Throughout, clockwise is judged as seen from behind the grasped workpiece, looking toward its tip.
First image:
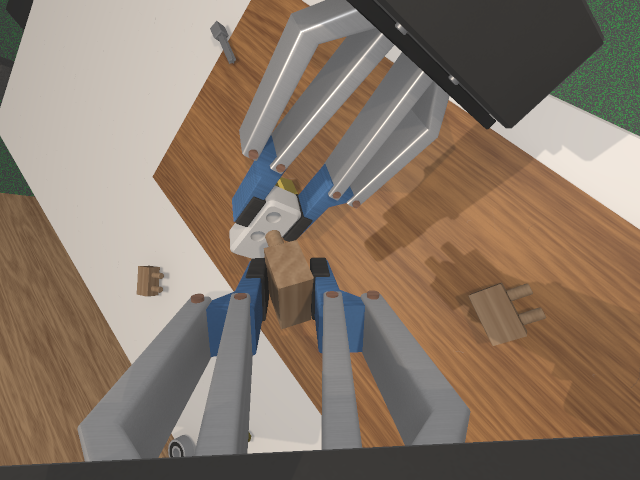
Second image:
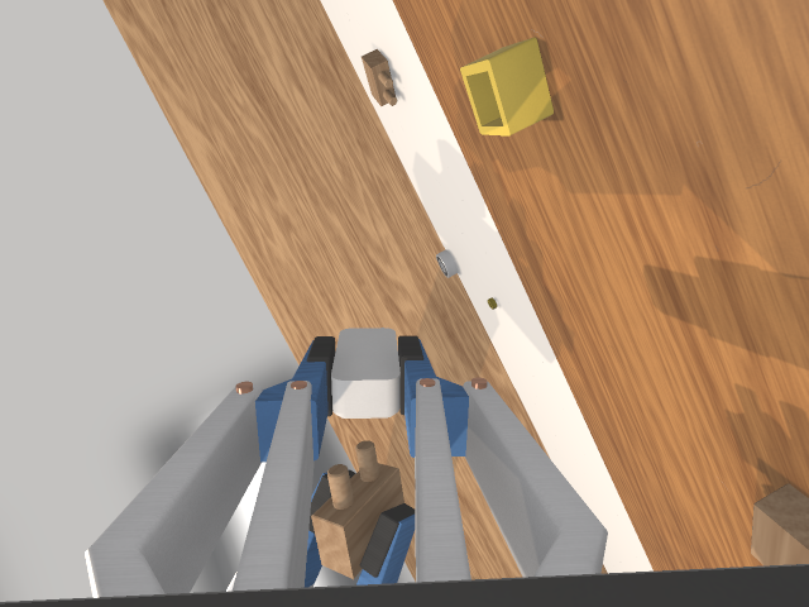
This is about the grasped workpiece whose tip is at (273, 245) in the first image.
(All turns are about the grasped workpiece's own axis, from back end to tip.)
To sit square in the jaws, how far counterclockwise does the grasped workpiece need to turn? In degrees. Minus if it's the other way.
0

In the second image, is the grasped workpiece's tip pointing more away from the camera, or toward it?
Toward
